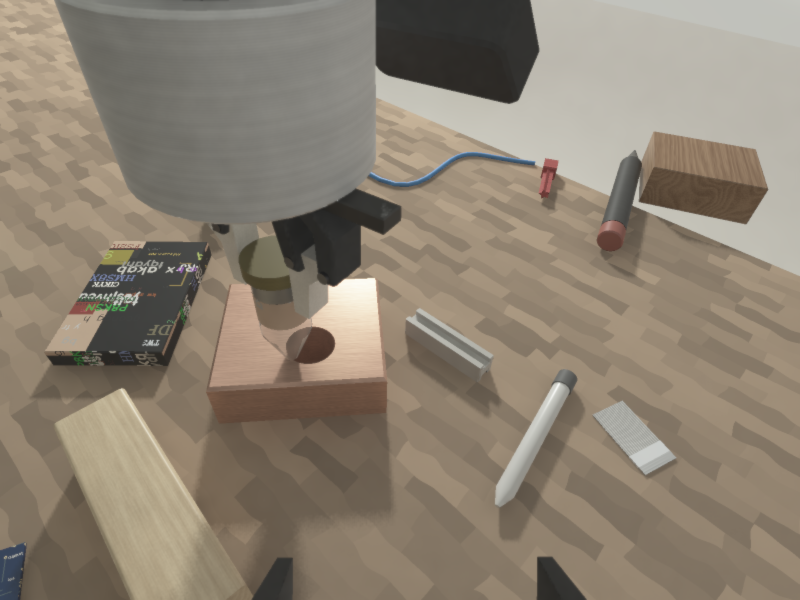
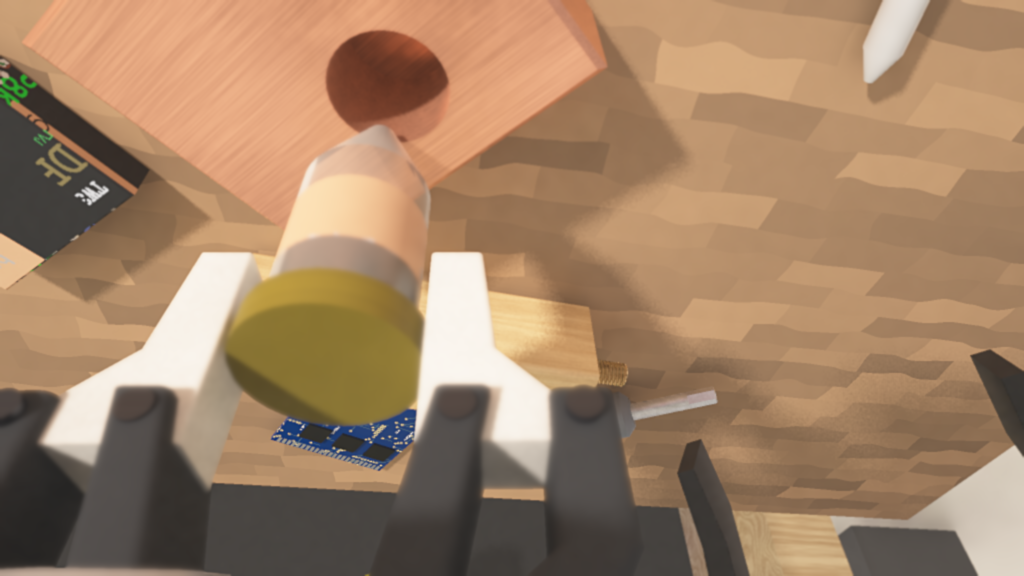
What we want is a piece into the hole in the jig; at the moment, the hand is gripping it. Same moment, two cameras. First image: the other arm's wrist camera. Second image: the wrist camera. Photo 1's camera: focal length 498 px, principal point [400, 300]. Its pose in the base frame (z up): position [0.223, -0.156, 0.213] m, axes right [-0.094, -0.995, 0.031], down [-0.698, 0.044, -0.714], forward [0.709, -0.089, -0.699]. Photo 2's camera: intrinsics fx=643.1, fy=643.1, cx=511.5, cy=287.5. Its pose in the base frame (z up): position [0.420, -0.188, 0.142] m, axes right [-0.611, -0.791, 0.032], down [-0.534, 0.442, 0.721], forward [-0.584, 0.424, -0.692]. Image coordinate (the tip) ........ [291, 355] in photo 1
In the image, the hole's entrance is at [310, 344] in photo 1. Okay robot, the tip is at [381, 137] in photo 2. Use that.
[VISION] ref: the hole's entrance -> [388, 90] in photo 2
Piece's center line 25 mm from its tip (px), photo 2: [364, 213]
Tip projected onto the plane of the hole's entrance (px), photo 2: [381, 136]
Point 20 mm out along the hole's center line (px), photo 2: [376, 149]
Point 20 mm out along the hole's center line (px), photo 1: [306, 316]
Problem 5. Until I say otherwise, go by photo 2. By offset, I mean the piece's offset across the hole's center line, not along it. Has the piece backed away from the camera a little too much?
Yes
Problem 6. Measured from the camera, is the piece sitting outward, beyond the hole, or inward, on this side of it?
Outward
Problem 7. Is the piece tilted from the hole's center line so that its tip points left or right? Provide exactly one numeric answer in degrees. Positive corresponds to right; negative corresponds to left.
+1
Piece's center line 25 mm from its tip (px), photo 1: [285, 318]
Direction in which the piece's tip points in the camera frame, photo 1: [-0.03, 0.73, 0.68]
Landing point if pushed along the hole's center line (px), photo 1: [291, 355]
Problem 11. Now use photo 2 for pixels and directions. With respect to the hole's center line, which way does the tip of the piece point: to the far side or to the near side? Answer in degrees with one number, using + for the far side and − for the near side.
+1
